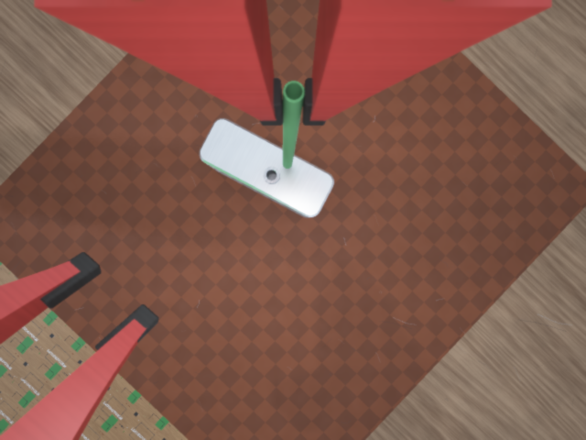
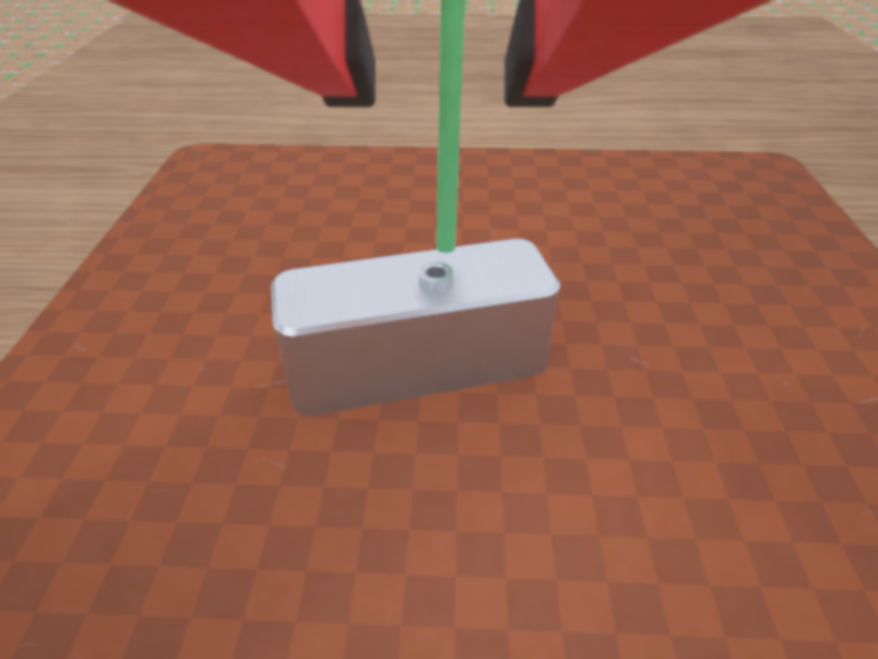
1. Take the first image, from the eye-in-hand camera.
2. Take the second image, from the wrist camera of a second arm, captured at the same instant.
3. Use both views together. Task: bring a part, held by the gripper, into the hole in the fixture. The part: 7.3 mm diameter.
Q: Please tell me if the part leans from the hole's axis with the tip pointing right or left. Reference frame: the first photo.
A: Left

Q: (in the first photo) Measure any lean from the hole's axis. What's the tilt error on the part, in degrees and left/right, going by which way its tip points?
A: 2° left

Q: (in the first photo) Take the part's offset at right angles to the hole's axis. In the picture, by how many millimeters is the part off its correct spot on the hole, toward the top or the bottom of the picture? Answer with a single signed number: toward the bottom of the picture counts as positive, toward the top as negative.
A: -8.0 mm

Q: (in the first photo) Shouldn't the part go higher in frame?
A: No

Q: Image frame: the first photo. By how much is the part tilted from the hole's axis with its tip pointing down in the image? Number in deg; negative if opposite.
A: 0

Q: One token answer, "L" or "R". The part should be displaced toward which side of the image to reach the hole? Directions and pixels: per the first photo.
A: L
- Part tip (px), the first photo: [287, 164]
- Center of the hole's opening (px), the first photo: [271, 174]
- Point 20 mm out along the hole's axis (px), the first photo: [269, 169]
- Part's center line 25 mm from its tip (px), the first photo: [288, 155]
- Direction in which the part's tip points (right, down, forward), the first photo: [-0.04, 0.01, 1.00]
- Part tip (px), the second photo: [445, 248]
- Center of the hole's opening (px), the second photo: [435, 271]
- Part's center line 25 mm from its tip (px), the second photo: [447, 187]
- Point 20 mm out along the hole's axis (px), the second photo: [435, 223]
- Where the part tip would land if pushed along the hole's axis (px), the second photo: [445, 250]
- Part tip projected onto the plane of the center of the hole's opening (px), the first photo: [287, 164]

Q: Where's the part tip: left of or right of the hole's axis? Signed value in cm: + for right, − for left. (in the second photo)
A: 0.37
